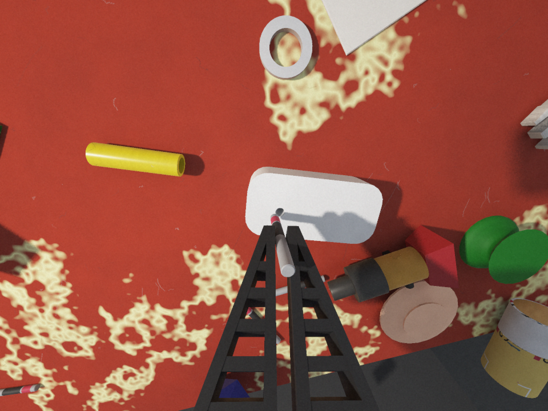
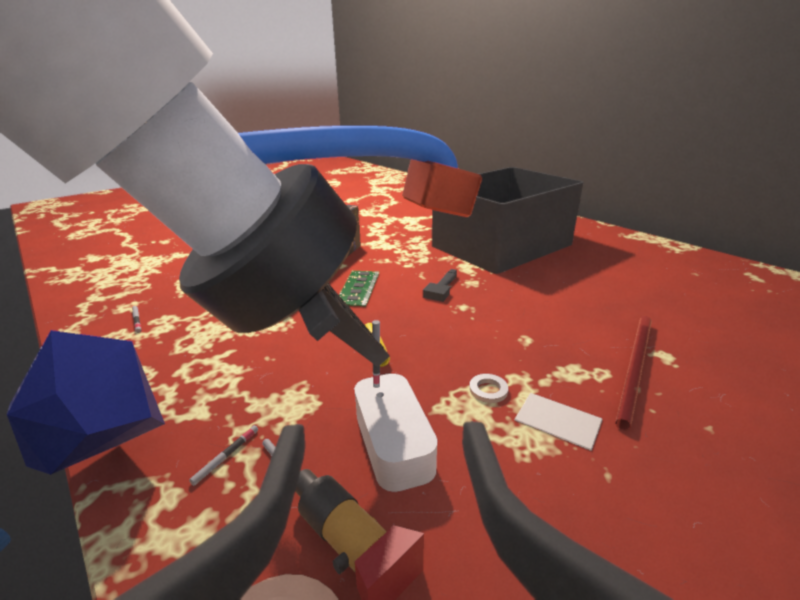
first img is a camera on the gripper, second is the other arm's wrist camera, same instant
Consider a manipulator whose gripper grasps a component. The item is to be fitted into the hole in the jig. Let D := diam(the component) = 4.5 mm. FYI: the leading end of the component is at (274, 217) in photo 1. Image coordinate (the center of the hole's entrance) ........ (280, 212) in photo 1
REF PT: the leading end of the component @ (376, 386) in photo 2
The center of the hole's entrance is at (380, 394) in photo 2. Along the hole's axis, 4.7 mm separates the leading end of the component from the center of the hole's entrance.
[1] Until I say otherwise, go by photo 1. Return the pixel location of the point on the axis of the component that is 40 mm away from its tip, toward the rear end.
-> (284, 258)
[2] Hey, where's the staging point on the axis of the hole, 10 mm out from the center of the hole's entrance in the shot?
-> (281, 219)
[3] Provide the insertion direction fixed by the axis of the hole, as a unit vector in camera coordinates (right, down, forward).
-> [-0.05, -0.31, 0.95]
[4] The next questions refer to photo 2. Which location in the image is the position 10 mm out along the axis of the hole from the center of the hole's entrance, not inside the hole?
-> (379, 382)
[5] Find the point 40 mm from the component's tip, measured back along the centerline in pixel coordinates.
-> (376, 333)
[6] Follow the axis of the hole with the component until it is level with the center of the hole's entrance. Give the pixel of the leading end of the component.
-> (376, 392)
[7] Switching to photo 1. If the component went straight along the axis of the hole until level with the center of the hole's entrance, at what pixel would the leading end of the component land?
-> (274, 214)
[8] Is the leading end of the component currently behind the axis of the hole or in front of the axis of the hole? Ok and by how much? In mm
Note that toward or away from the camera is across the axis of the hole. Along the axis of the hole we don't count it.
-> behind, 0.5 mm
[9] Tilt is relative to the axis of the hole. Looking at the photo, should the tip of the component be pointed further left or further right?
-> It should be pointed further right.
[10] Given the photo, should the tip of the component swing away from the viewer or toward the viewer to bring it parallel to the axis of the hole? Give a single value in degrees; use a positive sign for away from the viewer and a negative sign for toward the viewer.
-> -1
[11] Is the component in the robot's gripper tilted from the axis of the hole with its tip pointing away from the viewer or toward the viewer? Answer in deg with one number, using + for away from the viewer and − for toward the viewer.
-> +1
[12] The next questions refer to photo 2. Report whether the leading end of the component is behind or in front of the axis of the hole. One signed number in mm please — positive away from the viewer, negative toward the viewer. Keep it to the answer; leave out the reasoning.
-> +2.7
